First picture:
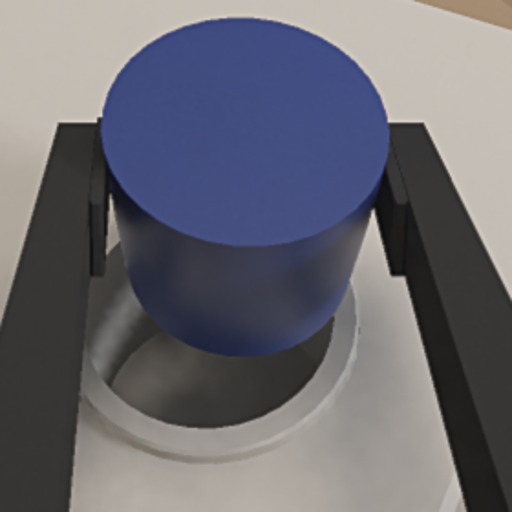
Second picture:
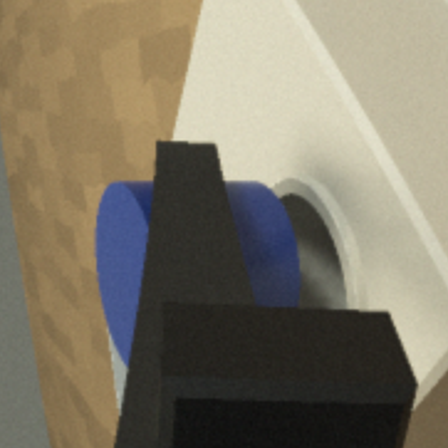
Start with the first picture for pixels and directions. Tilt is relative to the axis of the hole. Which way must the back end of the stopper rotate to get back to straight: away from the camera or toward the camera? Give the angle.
Away from the camera, 2°
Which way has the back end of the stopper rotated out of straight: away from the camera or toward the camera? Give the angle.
Toward the camera, 2°
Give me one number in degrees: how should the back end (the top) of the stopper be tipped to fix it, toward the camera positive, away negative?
-2°
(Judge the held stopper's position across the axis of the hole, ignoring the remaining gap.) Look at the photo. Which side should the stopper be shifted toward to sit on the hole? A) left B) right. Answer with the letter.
A
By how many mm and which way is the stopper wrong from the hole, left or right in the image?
4.4 mm right
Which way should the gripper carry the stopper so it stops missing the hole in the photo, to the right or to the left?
It should carry it to the left.
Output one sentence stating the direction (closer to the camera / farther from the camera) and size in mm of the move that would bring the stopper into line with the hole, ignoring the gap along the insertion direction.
Move it 2.8 mm closer to the camera.
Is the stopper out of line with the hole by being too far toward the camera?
No
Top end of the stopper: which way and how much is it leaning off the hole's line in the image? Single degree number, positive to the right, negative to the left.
4°
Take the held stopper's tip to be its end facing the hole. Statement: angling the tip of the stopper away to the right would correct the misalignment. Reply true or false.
true
